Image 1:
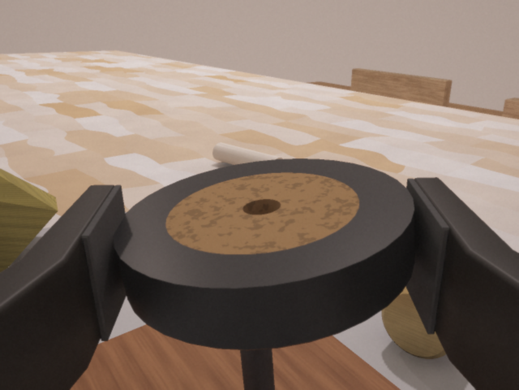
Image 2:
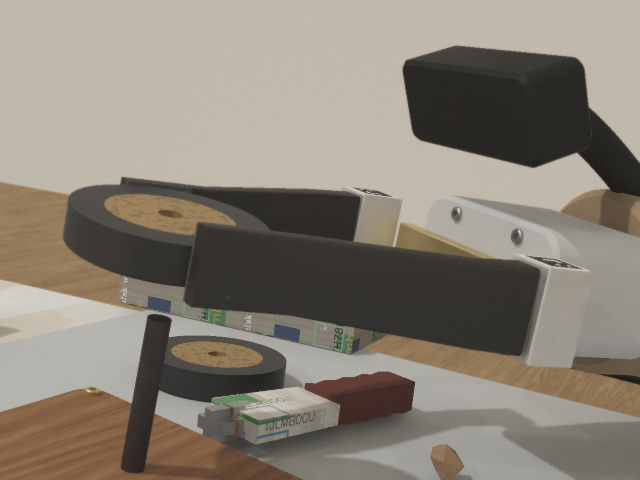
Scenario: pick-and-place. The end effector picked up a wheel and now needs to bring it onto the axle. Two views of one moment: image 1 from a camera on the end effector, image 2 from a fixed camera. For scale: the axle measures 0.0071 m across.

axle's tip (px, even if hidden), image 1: (254, 334)
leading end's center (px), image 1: (268, 259)
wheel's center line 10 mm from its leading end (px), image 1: (262, 215)
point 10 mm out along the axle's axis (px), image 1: (251, 296)
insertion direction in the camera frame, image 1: [0.07, 0.92, 0.39]
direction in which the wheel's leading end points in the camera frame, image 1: [0.12, 0.92, 0.37]
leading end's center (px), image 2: (163, 253)
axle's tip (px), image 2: (159, 318)
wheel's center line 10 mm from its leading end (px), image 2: (169, 220)
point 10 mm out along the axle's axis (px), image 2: (165, 285)
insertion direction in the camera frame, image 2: [-0.20, 0.96, 0.20]
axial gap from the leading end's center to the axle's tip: 18.3 mm
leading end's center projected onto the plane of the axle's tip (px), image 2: (152, 313)
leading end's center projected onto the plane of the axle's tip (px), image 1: (273, 331)
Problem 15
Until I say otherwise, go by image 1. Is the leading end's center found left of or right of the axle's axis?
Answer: right
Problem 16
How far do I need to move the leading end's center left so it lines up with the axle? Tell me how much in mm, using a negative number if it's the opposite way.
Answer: +4.2
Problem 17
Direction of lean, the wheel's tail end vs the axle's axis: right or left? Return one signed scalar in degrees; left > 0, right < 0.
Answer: +3
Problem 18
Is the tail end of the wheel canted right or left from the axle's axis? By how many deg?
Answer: left, 3°
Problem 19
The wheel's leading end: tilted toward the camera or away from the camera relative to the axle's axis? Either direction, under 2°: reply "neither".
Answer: neither
